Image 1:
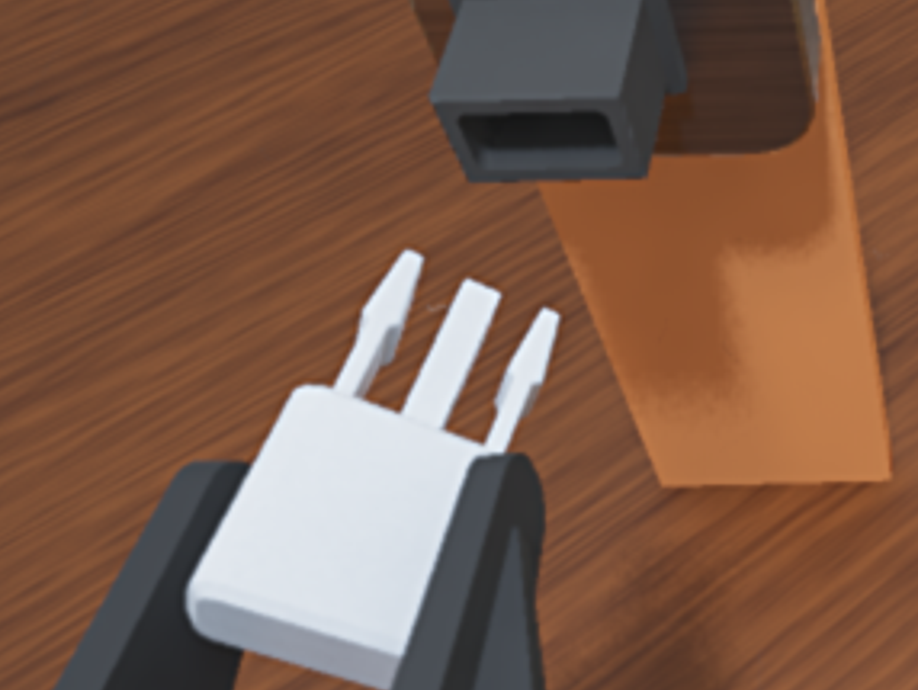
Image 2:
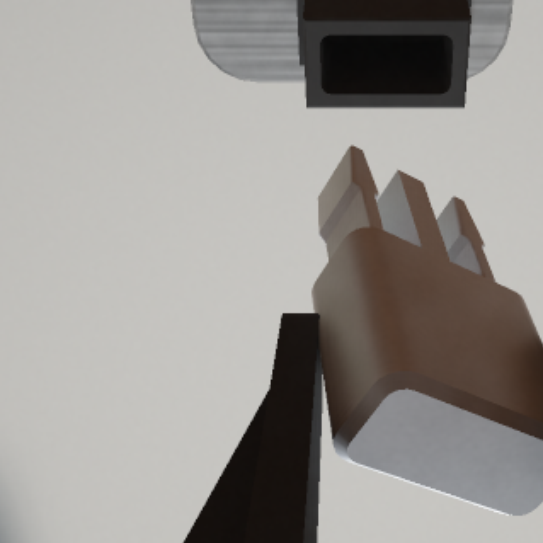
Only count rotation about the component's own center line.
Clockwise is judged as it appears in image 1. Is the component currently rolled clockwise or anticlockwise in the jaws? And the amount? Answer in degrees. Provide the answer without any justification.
31.3 degrees clockwise
